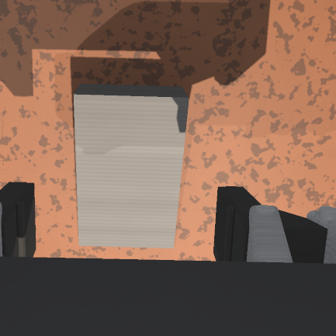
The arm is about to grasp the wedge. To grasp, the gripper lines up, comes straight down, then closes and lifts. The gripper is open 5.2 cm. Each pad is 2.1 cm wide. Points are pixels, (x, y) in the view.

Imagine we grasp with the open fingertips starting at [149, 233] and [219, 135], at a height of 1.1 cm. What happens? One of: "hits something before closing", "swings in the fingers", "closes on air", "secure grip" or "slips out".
slips out
